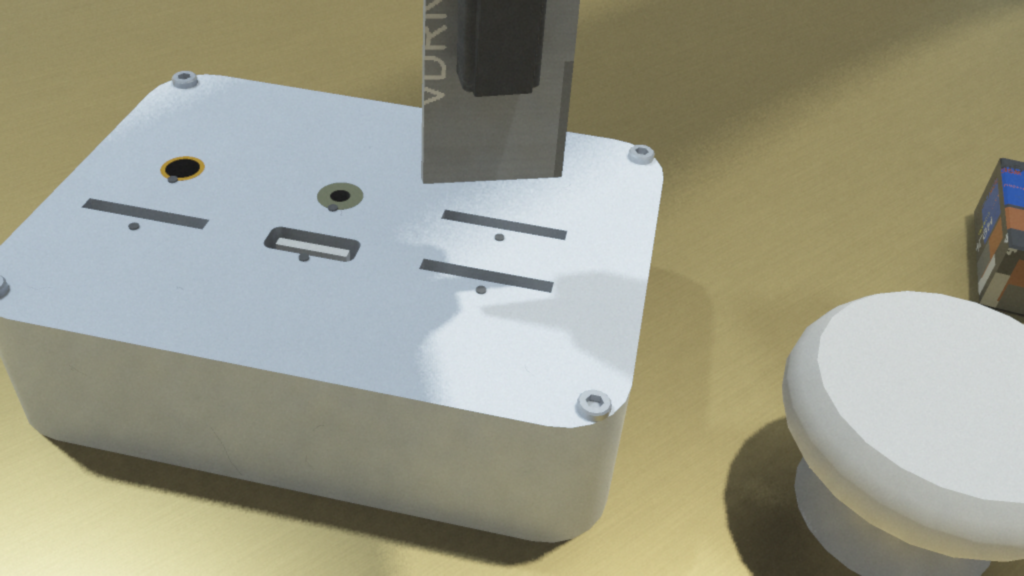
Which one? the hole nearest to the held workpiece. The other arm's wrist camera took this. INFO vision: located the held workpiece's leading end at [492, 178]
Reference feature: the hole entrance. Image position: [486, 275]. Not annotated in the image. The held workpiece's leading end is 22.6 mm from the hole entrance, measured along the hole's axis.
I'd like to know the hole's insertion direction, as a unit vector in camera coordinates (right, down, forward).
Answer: [-0.06, 0.74, 0.67]

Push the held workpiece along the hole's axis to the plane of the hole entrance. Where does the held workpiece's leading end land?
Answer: [486, 278]

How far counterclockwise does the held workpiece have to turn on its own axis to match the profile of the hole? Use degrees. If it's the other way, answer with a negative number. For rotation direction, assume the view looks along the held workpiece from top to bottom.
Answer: -24

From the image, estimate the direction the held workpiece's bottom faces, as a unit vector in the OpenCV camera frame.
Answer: [-0.06, 0.84, 0.54]

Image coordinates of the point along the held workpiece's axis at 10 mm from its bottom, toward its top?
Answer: [495, 123]

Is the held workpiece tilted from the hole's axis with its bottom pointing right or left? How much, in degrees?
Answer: 0°

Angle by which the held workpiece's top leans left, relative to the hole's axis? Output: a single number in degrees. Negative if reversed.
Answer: 0

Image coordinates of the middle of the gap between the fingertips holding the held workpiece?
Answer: [490, 63]

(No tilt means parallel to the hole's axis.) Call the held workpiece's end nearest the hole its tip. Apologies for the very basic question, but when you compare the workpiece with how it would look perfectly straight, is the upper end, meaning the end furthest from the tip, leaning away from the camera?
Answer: Yes

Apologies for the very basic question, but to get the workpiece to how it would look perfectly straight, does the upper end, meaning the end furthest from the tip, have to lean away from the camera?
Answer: No

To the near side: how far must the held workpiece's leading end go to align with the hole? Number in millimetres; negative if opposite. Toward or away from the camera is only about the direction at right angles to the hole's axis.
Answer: -1

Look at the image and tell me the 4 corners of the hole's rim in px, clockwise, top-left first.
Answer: [423, 258], [554, 282], [551, 293], [418, 269]
